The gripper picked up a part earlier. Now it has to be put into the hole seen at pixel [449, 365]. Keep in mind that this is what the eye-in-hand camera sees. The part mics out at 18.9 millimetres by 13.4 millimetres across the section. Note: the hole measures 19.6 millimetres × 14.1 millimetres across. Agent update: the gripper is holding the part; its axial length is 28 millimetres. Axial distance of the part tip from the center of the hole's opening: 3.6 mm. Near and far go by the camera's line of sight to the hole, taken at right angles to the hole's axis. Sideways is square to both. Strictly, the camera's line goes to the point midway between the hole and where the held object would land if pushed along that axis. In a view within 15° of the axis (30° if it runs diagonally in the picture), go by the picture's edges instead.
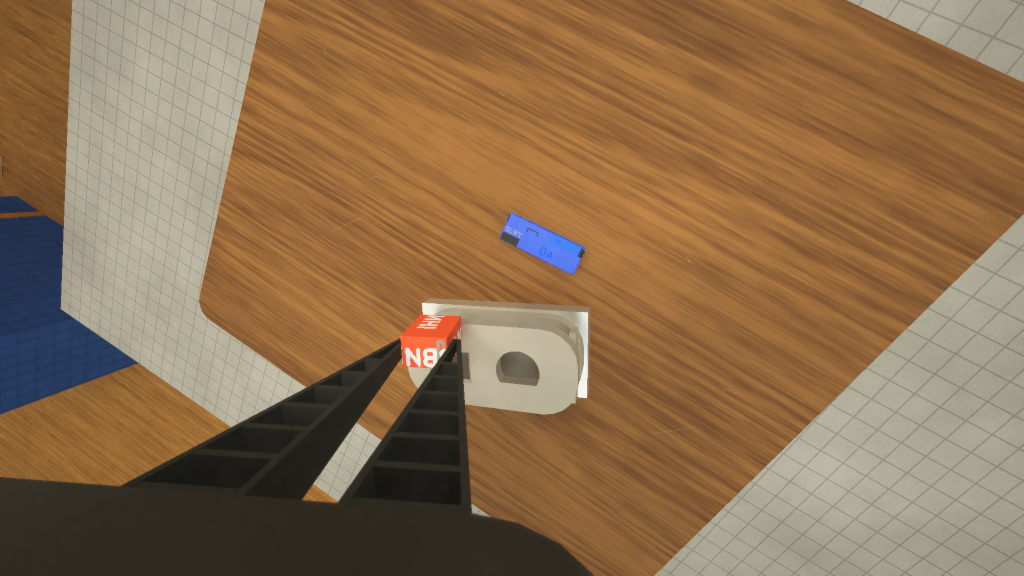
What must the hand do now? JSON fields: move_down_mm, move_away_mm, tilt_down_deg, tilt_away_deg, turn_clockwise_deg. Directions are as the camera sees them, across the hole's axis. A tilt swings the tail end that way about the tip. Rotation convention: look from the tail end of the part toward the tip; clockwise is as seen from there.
{"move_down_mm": 15.8, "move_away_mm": 13.0, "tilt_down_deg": -8, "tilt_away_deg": 9, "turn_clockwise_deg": -3}
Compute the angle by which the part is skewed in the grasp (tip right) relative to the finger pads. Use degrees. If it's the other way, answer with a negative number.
0
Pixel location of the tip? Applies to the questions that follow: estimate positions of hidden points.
[441, 328]
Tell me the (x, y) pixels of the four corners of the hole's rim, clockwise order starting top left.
[430, 350], [467, 353], [469, 380], [432, 376]
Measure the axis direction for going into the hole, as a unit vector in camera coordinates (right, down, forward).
[0.28, -0.25, 0.93]
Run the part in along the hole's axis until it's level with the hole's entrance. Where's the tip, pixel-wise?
[445, 325]
